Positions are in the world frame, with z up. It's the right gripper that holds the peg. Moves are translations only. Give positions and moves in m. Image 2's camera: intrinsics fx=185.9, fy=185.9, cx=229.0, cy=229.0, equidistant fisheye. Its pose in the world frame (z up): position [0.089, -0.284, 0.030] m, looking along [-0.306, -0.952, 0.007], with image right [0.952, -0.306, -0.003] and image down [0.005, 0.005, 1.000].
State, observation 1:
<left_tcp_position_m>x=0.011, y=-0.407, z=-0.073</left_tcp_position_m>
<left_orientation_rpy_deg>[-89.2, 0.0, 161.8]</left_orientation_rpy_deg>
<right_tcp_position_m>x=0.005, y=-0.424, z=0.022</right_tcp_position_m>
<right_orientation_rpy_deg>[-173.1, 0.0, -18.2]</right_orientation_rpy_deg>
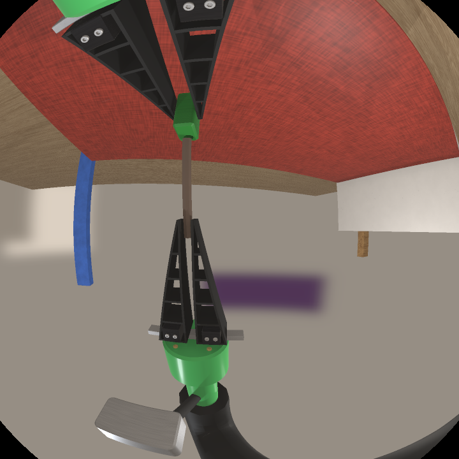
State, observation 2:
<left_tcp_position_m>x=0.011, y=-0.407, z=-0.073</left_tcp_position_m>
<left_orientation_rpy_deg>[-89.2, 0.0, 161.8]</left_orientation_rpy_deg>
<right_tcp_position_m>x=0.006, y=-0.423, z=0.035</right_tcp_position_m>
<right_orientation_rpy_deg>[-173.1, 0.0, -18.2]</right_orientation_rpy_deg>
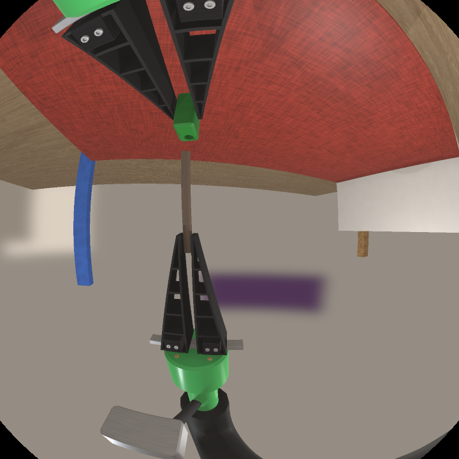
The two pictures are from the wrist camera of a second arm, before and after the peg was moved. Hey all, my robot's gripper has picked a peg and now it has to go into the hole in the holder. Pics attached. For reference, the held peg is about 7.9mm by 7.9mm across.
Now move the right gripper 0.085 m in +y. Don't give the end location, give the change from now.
x=0.000, y=0.085, z=0.000
